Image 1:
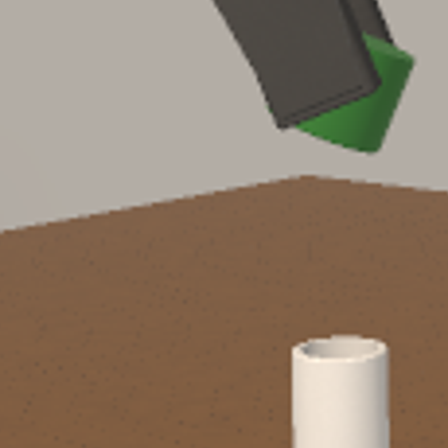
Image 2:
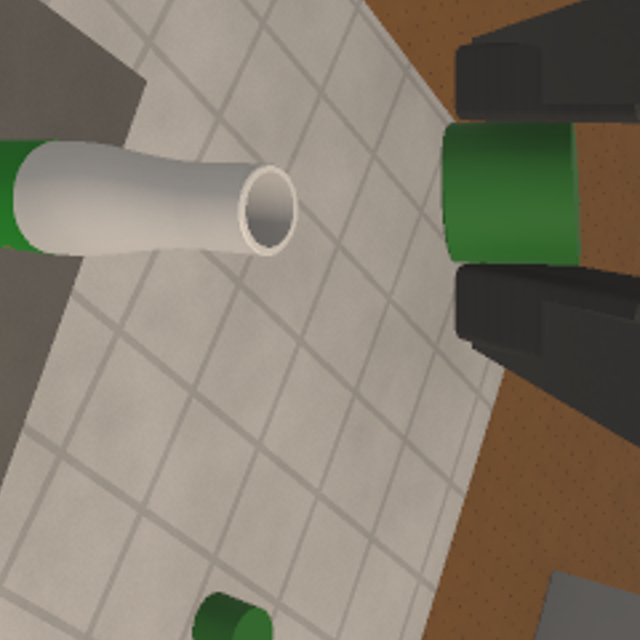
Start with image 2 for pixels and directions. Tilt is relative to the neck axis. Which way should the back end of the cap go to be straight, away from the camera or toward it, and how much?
Toward the camera, 23 degrees.
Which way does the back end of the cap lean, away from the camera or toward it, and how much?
Away from the camera, 23 degrees.
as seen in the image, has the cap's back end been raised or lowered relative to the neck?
it's been raised.
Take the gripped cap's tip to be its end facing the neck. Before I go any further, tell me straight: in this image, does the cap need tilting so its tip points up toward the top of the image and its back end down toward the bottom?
Yes
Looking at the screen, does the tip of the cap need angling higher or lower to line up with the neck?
Higher
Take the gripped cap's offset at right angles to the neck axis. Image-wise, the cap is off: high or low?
High
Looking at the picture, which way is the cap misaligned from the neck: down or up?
Up
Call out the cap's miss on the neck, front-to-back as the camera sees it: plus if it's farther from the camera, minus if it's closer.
-2.6 mm
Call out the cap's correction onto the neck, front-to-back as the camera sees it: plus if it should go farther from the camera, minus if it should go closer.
+2.6 mm
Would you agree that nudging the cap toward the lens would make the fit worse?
Yes
